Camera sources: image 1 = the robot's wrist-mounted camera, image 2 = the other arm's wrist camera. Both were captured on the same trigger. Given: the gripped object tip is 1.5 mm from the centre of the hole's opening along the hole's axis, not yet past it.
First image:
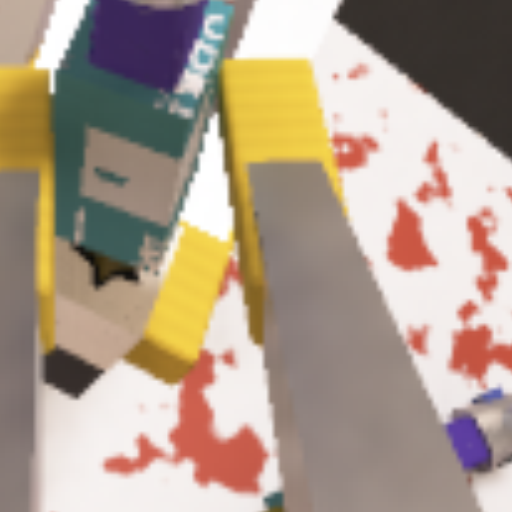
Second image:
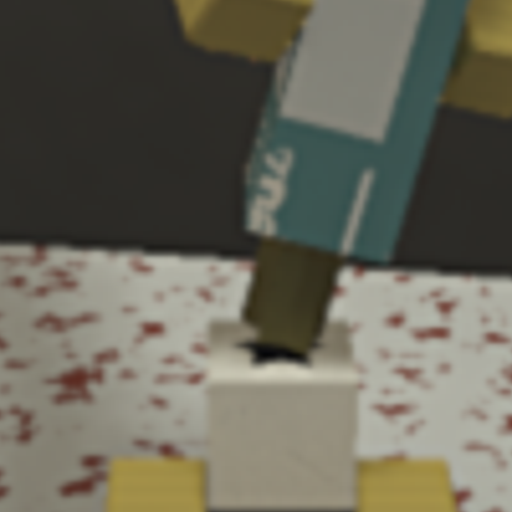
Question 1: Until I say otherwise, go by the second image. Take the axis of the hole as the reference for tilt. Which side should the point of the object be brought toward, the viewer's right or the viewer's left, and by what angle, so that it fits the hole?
The viewer's right, 15°
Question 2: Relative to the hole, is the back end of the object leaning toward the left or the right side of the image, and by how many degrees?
Toward the right side, 15 degrees
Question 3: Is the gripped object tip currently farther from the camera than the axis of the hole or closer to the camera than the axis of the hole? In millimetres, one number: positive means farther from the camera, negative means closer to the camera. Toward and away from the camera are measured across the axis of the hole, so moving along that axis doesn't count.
0.0
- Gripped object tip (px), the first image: [113, 248]
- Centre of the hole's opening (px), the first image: [109, 253]
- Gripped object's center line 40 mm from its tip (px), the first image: [144, 49]
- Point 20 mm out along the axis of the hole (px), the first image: [170, 185]
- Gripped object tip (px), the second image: [280, 334]
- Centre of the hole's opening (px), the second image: [280, 349]
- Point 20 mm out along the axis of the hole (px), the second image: [281, 139]
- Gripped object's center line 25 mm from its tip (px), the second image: [356, 78]
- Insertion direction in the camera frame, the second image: [0.00, 0.97, 0.24]
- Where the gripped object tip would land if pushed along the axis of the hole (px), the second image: [280, 349]
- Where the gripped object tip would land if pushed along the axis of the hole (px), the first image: [109, 253]
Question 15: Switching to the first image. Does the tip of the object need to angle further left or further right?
Further left
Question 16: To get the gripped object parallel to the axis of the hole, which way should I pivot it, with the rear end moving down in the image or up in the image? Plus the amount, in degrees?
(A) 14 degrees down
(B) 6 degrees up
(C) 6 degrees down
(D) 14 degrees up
C
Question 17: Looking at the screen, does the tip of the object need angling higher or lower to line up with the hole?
Higher
